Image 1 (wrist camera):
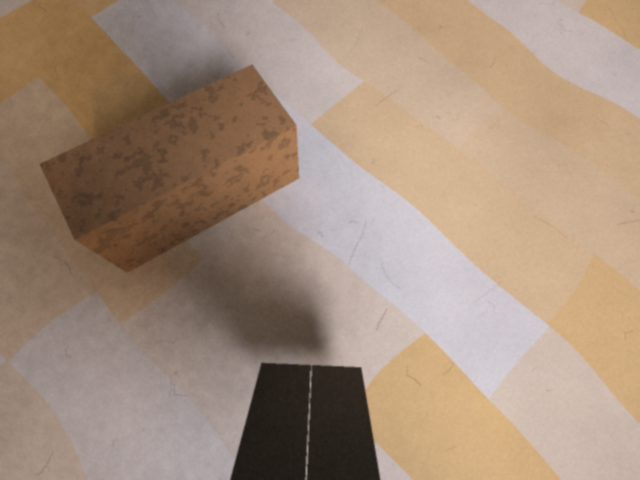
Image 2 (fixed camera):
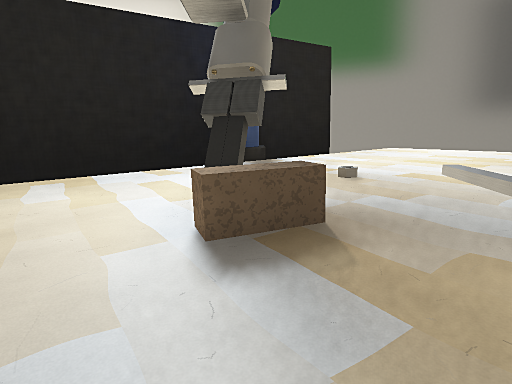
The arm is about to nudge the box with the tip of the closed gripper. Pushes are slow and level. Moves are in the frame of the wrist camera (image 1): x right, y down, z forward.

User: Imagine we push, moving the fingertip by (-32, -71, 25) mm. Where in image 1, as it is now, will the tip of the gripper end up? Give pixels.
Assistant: (217, 146)

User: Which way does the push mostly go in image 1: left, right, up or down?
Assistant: up

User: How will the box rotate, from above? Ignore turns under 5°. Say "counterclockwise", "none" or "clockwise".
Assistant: counterclockwise
